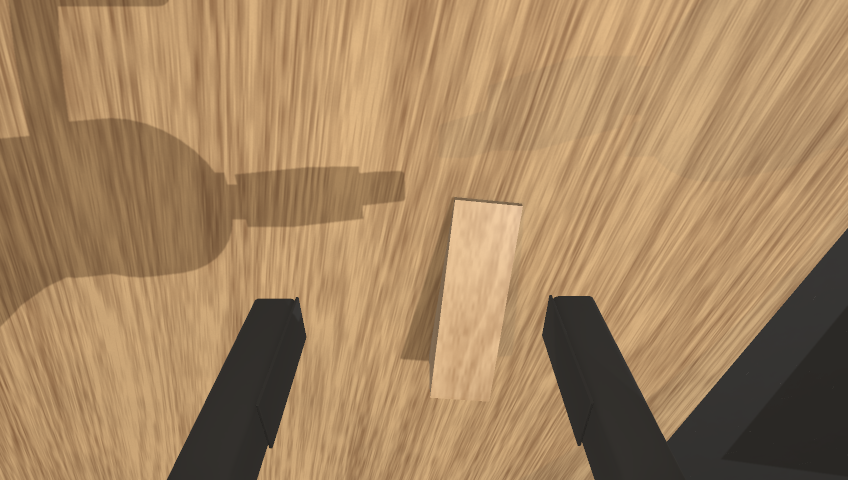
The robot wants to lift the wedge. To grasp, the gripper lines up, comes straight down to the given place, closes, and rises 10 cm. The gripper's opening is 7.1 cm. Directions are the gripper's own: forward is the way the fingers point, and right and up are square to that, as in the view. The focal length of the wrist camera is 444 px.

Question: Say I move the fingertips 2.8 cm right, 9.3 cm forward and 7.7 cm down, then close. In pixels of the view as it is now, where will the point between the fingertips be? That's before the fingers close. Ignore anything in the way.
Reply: [474, 308]

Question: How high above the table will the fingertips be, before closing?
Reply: 0.9 cm

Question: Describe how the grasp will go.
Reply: It's held firmly, and lifts cleanly.

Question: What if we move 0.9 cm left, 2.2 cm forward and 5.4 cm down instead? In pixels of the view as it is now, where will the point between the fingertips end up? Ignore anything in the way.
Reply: [402, 380]

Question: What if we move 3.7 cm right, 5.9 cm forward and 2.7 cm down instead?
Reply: [509, 270]

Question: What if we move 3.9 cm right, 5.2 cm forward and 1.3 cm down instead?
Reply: [520, 254]

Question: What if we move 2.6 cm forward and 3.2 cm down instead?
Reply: [424, 332]

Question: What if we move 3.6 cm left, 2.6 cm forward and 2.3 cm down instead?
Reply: [327, 315]

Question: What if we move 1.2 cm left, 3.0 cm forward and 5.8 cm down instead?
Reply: [395, 372]
